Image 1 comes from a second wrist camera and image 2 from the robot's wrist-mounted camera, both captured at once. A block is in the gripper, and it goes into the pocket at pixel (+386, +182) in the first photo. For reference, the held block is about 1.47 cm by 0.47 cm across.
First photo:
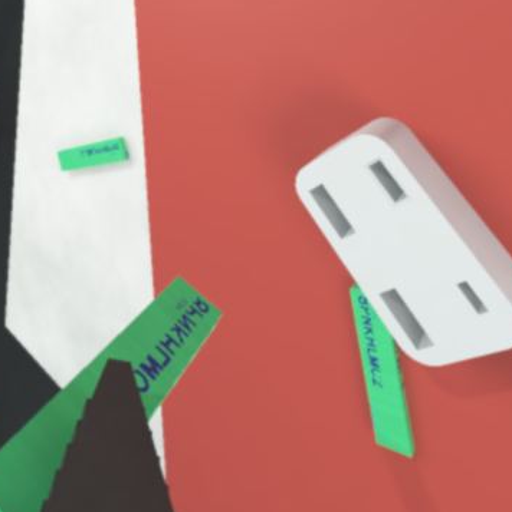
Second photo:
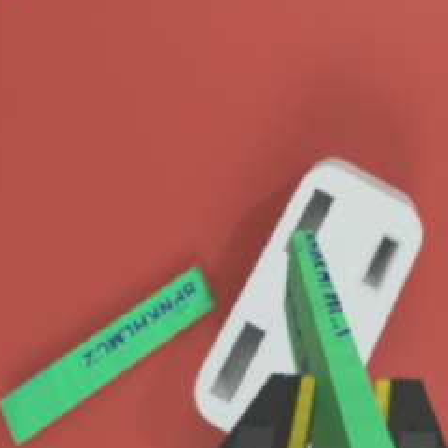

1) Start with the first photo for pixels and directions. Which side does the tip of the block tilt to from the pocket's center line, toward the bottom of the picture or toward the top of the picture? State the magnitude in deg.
10 deg down

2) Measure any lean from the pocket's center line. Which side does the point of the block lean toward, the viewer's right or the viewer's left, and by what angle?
The viewer's left, 13°

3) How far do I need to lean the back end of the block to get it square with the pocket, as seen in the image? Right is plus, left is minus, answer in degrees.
-13°

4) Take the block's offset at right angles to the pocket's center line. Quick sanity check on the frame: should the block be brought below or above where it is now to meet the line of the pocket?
Above

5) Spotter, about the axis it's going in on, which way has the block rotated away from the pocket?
Counterclockwise

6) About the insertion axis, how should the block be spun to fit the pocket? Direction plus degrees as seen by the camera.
CW 25°
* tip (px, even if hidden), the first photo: (197, 299)
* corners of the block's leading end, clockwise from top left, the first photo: (180, 278), (220, 311), (214, 321), (175, 287)
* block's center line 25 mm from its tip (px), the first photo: (154, 350)
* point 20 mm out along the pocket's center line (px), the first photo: (369, 203)
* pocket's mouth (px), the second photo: (380, 263)
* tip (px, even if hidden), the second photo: (298, 266)
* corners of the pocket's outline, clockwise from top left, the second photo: (384, 236), (398, 244), (376, 290), (361, 282)
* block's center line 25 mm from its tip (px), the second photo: (314, 328)
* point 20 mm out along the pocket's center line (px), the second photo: (380, 281)
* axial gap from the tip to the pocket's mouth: 84.1 mm
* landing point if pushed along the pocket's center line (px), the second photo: (327, 198)
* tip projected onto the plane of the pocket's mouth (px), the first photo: (319, 188)
